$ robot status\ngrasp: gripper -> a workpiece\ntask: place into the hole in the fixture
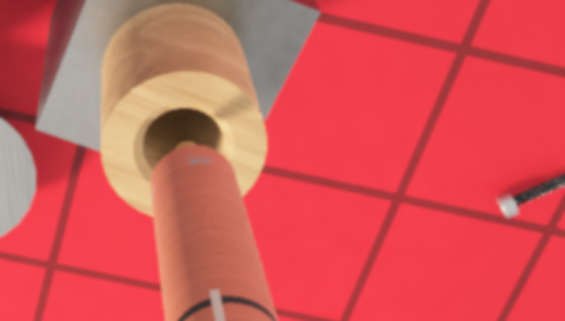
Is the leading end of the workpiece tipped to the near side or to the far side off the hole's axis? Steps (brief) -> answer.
If it were straight, the workpiece would be seen about 26° from end-on
It's seen about 22° from end-on
Its back end leans 26 - 22 = 4° to the near side, so its leading end points to the far side
Answer: far side
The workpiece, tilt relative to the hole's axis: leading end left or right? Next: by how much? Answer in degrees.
1° left
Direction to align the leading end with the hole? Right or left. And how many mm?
0.4 mm left
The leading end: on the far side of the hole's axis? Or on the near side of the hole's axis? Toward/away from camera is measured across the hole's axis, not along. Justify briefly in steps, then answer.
Leading end at [184, 142], hole at [183, 149]
Gap along the axis ≈ 2.4 mm
Pushed straight in, it lands at [183, 136]
Its miss has a component of 12.1 px to the near side
Scale that way ≈ 4.88 px/mm
Offset = 12.1 / 4.88 = 2.5 mm
Answer: near side
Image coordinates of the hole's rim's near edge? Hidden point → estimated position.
[178, 111]
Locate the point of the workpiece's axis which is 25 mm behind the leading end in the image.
[196, 200]
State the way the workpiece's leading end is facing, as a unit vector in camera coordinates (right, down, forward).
[0.03, -0.47, 0.88]
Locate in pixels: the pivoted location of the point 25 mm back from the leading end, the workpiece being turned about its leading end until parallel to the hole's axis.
[194, 209]
